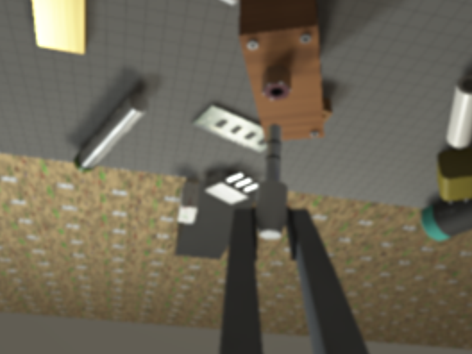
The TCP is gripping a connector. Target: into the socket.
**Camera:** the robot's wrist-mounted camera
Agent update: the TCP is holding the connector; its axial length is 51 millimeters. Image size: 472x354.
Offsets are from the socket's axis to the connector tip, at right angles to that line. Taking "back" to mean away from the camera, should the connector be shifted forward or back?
back

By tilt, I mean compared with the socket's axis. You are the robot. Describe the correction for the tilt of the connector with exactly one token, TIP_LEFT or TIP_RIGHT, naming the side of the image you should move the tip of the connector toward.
TIP_LEFT

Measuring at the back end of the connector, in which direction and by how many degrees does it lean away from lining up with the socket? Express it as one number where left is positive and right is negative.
+3°
